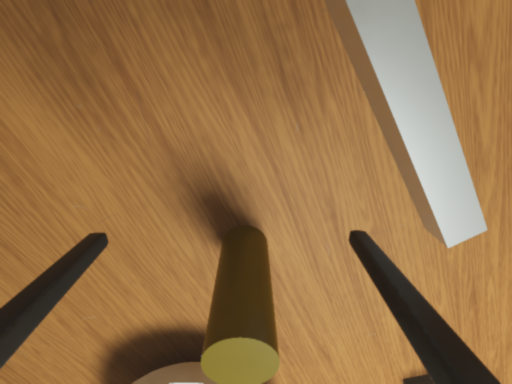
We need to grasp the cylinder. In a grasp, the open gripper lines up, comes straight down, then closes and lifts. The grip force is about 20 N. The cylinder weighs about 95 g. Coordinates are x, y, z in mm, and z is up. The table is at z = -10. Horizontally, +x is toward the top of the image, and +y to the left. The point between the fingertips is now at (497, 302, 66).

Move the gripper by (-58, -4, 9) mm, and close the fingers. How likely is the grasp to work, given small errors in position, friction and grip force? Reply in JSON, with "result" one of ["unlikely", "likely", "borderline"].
{"result": "likely"}

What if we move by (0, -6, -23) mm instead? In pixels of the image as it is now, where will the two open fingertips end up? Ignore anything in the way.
(141, 212) and (344, 211)

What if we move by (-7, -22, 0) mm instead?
(160, 250) and (394, 248)

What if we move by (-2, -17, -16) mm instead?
(158, 222) and (370, 221)
